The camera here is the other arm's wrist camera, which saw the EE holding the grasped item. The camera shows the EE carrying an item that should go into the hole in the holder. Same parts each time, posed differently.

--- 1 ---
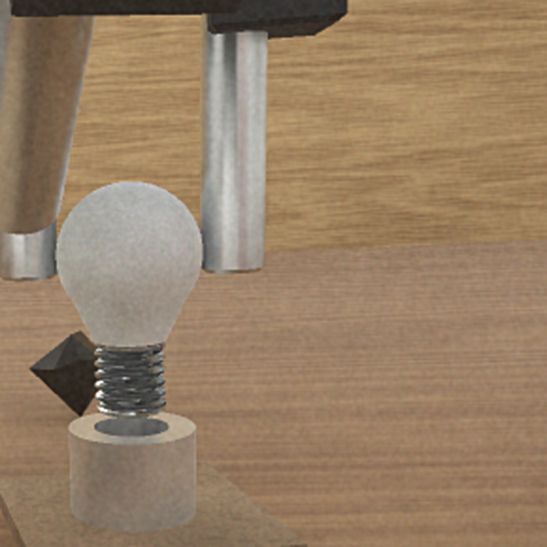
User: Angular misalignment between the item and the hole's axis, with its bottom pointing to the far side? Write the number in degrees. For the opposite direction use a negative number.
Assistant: 0

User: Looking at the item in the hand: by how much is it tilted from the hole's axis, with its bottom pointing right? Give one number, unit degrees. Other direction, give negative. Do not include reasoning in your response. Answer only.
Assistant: 0
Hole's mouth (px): (131, 426)

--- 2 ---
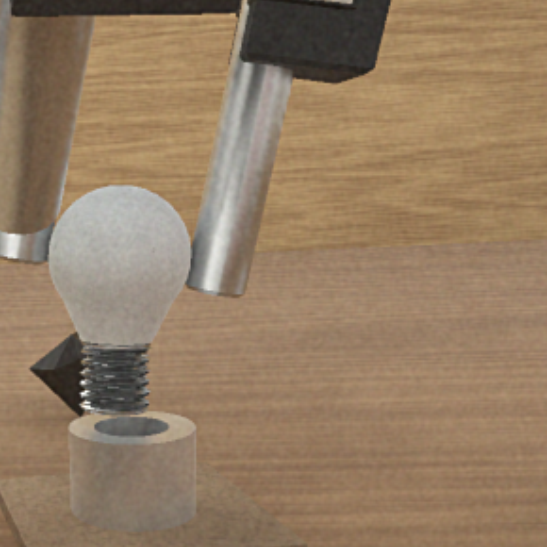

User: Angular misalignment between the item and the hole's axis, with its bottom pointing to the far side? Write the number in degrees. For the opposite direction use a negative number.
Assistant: -4

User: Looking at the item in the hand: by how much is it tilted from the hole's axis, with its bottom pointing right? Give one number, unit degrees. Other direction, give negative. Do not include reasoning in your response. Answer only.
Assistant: -3
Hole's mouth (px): (131, 426)

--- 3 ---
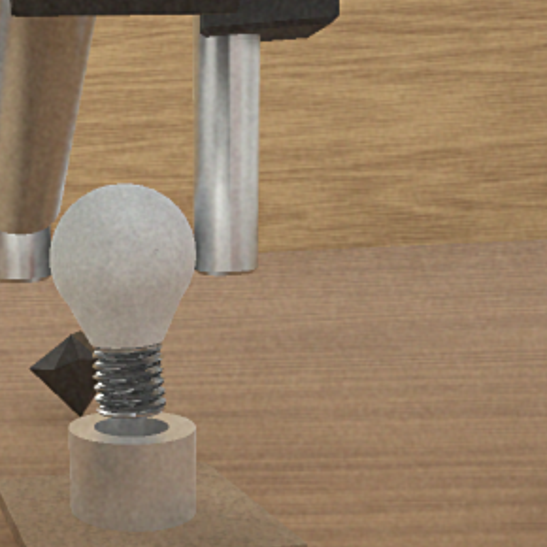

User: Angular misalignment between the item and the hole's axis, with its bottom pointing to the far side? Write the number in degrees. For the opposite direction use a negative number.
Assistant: 0

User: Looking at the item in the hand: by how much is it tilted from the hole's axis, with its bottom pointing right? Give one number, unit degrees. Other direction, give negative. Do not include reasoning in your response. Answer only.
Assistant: 2
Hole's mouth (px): (131, 426)

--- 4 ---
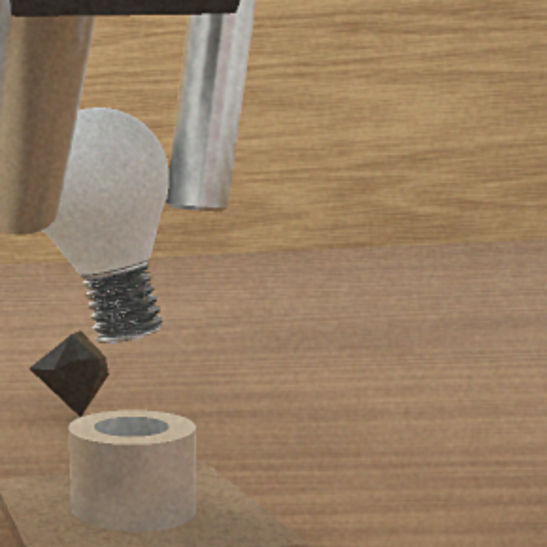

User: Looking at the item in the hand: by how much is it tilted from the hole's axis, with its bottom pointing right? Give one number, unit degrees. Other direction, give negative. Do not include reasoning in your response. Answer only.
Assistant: 11
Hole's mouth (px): (131, 426)

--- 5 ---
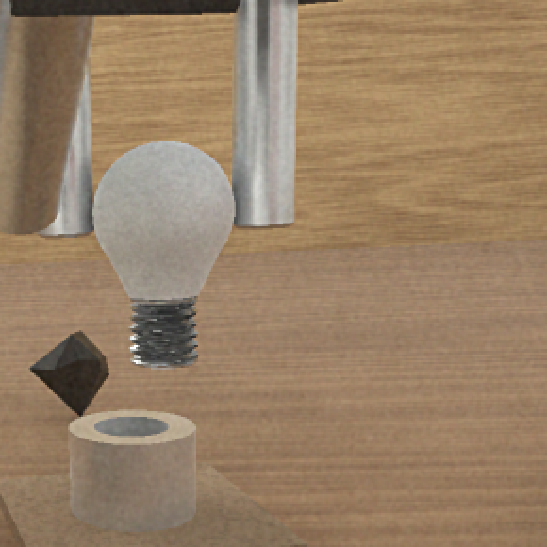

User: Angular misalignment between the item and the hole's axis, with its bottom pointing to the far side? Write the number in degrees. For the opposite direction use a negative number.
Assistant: 0

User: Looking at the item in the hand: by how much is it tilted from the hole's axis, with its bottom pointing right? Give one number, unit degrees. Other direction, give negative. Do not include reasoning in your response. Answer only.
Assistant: 0
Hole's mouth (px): (131, 426)

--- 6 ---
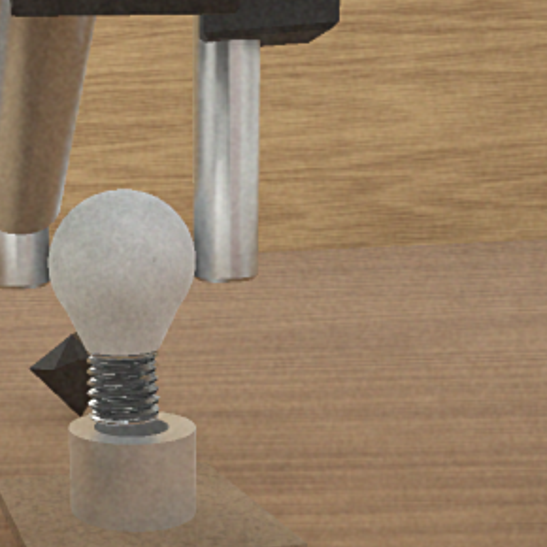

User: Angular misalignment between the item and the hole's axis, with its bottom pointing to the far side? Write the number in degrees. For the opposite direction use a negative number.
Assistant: 0

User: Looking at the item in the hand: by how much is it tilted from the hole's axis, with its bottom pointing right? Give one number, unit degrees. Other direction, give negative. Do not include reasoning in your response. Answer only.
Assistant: 0
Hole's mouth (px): (131, 426)

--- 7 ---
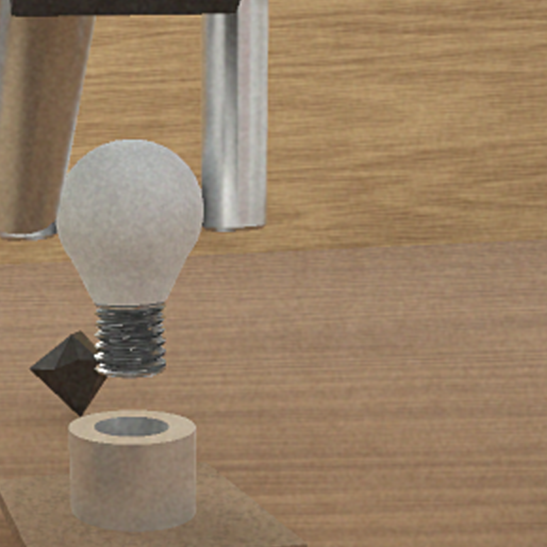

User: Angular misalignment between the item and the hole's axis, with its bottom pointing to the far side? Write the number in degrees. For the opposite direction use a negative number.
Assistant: 0

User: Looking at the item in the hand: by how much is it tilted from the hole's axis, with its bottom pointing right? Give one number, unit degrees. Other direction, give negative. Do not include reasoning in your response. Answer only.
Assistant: 0
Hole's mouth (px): (131, 426)

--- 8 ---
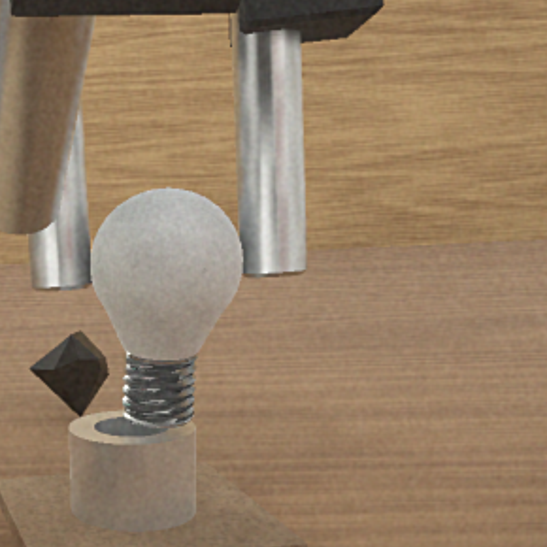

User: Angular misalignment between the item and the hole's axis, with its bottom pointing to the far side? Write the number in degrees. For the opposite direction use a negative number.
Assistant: 7

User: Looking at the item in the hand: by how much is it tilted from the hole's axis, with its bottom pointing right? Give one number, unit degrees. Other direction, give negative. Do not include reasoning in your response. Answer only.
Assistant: -3
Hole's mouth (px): (131, 426)
